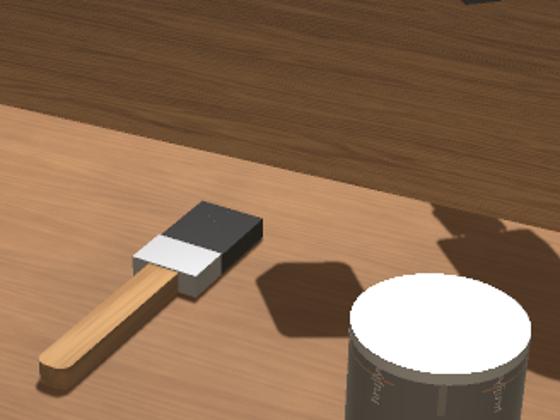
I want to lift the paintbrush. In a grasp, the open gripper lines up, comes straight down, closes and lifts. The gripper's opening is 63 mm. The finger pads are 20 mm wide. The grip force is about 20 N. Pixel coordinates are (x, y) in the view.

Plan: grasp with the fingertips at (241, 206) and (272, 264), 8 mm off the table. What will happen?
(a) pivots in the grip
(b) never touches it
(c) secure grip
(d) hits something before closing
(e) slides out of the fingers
e
